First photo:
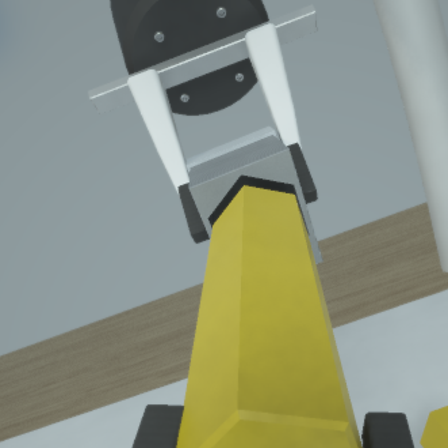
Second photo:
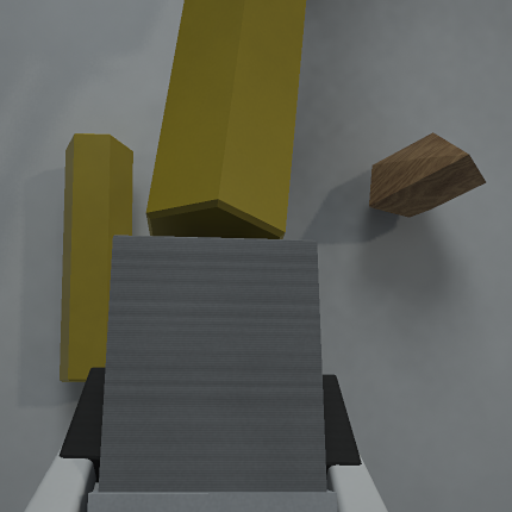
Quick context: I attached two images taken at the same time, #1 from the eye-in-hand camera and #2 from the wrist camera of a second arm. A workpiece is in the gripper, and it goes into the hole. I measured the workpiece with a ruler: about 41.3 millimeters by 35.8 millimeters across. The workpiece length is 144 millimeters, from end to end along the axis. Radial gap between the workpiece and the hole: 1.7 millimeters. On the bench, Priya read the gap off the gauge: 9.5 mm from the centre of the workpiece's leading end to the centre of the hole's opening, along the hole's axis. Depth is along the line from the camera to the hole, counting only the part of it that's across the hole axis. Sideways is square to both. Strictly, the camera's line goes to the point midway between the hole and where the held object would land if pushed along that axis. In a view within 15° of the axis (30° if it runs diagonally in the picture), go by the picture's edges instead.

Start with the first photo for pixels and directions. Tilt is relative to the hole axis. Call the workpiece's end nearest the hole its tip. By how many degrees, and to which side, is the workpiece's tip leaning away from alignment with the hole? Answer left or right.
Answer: 7 degrees, right
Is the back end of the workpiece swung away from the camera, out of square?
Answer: Yes
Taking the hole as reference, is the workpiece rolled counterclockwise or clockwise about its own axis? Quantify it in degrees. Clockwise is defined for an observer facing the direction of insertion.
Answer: counterclockwise, 1°
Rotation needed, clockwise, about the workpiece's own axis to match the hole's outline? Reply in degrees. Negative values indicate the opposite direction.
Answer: 1
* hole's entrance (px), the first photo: (259, 227)
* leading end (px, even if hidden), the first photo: (262, 232)
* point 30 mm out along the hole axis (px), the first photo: (267, 246)
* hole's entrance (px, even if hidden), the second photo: (213, 279)
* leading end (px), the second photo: (213, 246)
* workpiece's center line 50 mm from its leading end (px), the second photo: (233, 98)
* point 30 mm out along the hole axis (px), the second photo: (214, 179)
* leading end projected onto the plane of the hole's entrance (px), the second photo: (213, 279)
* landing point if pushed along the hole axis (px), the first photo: (259, 226)
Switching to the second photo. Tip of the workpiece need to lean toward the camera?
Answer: No
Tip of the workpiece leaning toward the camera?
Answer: Yes
